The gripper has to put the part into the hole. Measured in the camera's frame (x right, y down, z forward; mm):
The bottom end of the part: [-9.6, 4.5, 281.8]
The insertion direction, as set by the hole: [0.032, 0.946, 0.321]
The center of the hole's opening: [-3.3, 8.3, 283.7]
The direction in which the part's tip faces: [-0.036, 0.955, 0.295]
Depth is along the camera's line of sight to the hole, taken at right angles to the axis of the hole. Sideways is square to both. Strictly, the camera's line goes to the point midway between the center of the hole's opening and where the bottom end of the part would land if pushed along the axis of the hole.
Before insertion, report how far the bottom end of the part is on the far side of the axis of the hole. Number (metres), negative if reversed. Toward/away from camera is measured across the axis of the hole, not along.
-0.0004
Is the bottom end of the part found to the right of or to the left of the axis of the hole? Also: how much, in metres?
0.0062 m left
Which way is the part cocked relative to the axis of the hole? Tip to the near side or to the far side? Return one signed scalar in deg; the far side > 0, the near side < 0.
-1
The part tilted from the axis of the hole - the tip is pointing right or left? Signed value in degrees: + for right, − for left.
-4
